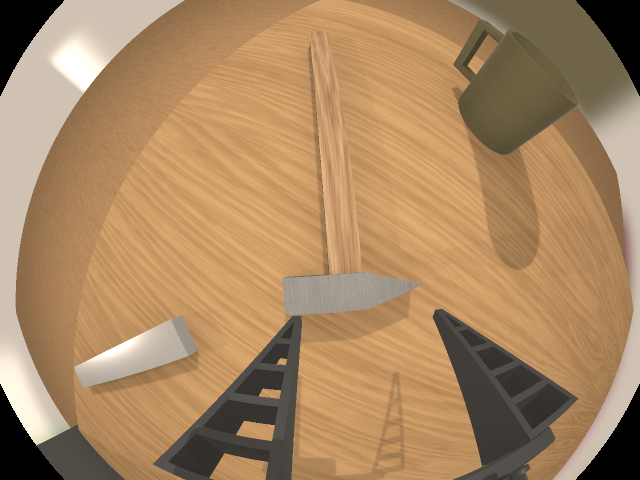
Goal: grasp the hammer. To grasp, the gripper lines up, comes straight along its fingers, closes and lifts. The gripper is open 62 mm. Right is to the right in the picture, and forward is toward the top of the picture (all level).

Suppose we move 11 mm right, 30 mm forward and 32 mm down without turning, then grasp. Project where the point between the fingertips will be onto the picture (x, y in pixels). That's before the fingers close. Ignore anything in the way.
(378, 256)

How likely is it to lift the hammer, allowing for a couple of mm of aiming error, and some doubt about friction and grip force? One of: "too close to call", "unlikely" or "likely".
too close to call
